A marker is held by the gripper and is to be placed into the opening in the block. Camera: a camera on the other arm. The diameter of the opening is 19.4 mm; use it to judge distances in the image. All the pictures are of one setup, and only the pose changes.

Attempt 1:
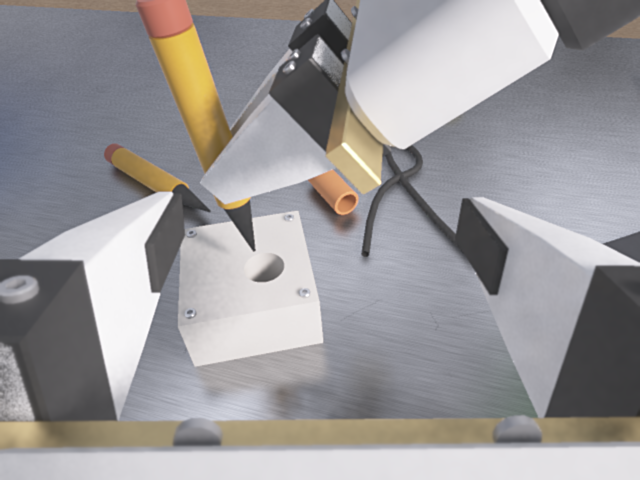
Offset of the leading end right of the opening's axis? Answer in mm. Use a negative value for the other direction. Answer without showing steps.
-3

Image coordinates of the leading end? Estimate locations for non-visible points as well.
[254, 250]

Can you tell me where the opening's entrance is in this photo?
[264, 267]

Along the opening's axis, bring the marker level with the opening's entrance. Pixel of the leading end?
[258, 270]

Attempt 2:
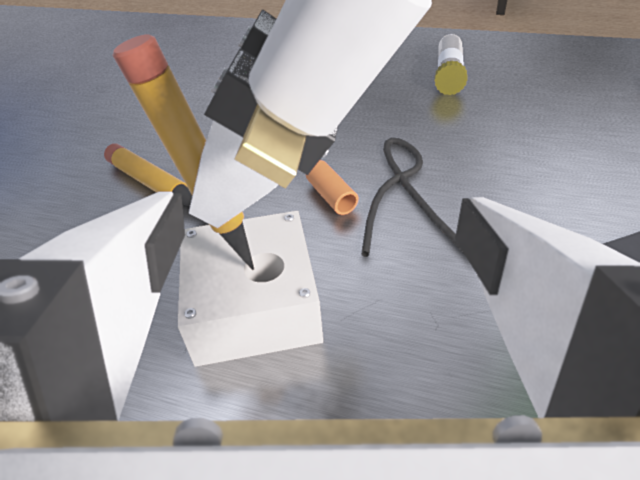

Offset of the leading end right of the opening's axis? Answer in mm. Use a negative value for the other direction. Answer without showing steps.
-5

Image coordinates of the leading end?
[253, 269]

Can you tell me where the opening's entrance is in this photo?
[264, 267]

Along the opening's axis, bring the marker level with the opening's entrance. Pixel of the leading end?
[253, 269]

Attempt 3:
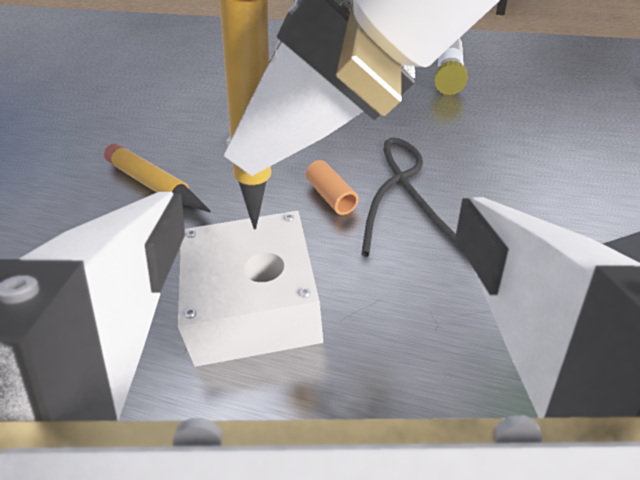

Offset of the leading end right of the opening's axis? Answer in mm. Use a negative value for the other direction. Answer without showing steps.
-1

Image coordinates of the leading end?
[254, 228]

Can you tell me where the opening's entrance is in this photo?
[264, 267]

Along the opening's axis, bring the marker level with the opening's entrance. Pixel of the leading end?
[261, 263]

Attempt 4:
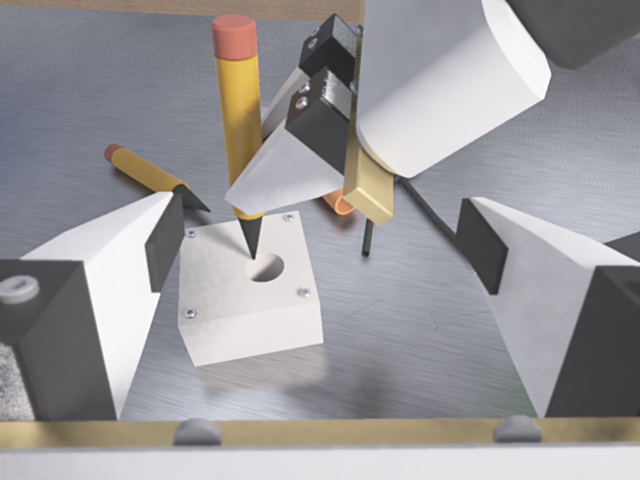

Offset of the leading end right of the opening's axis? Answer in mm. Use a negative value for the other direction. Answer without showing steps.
-4

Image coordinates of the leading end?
[253, 259]

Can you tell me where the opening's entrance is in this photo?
[264, 267]

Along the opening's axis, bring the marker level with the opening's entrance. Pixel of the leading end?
[254, 259]

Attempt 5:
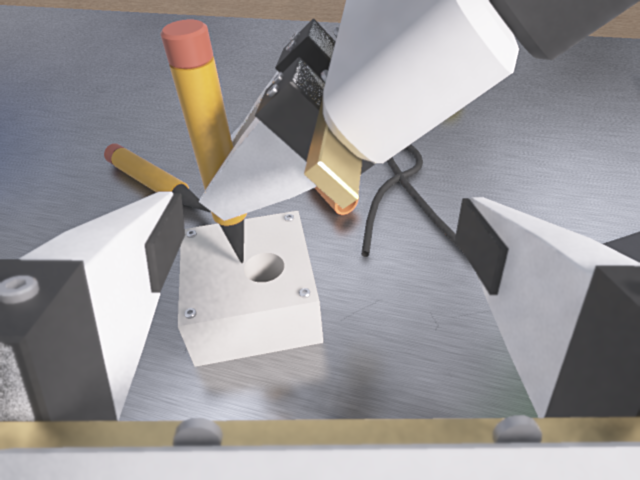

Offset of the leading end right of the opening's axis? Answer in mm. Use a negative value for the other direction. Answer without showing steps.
-10

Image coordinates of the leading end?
[242, 262]

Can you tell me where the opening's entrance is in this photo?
[264, 267]

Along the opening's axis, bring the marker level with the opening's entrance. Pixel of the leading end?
[242, 265]

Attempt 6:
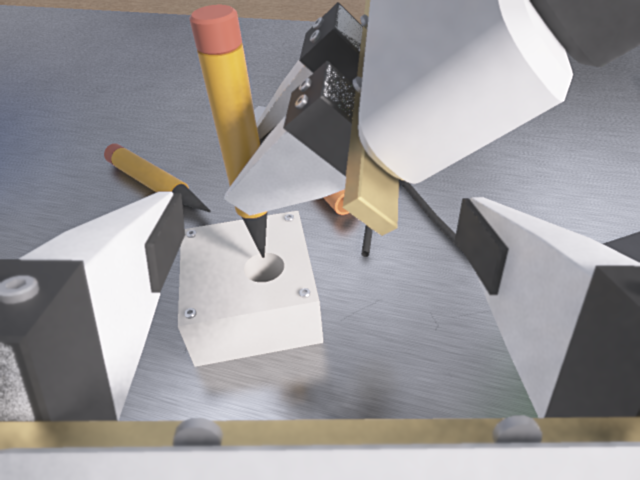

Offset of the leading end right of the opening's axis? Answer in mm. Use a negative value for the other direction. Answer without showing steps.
1

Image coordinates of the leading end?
[263, 257]

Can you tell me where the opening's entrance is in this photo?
[264, 267]

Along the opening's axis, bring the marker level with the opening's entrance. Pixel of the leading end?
[265, 266]

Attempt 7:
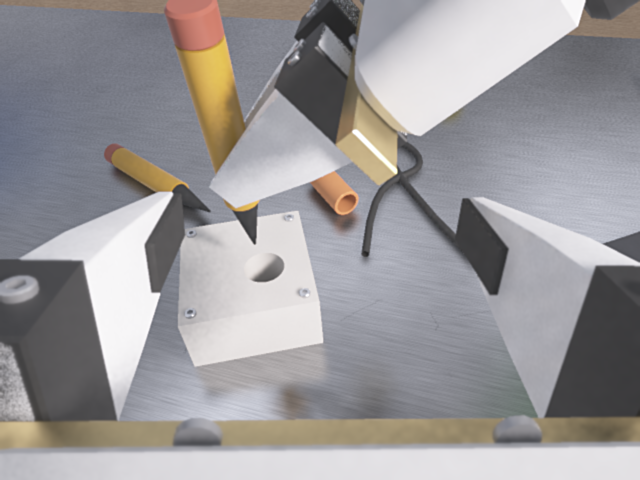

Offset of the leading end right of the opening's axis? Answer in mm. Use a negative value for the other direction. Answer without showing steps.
-2

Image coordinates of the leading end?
[254, 243]

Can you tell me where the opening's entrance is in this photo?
[264, 267]

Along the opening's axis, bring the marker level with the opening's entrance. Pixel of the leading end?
[259, 267]

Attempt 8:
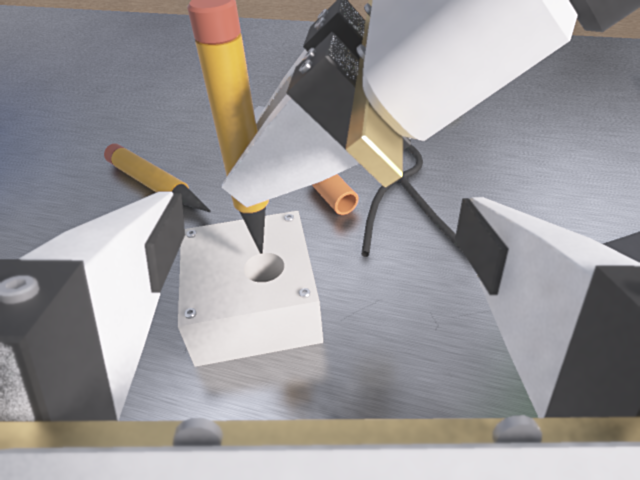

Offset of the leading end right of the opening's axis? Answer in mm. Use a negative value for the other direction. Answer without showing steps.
0

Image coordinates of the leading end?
[261, 253]

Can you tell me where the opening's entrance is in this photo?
[264, 267]

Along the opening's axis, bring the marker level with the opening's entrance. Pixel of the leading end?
[264, 267]
